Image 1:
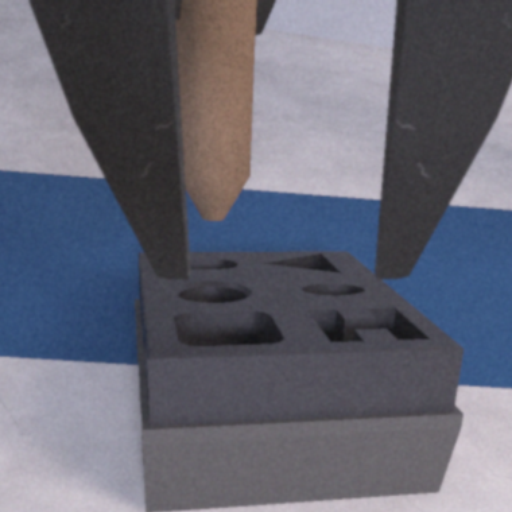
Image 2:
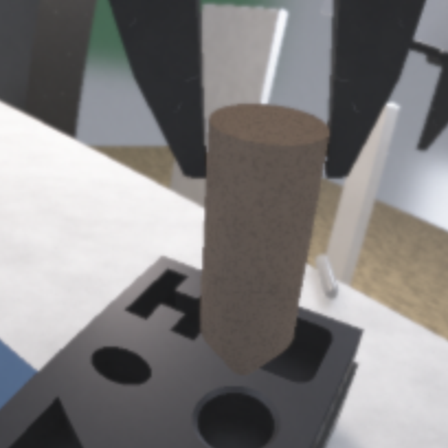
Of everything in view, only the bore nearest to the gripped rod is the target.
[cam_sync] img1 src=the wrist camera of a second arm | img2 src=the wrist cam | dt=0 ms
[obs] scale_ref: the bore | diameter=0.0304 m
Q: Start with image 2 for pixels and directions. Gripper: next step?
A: It's lined up and straight, so push it straight in.
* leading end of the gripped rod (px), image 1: (213, 218)
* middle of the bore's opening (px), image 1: (212, 291)
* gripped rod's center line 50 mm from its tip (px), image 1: (214, 89)
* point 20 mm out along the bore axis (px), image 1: (213, 246)
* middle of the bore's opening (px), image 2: (236, 419)
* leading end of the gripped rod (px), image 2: (242, 365)
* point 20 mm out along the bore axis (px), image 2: (240, 387)
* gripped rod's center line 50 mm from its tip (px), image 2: (256, 242)
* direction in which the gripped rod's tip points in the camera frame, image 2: [-0.09, 0.81, 0.58]
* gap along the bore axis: 31.5 mm
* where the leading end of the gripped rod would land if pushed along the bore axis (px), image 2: (236, 419)
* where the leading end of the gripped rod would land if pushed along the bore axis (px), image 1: (212, 291)
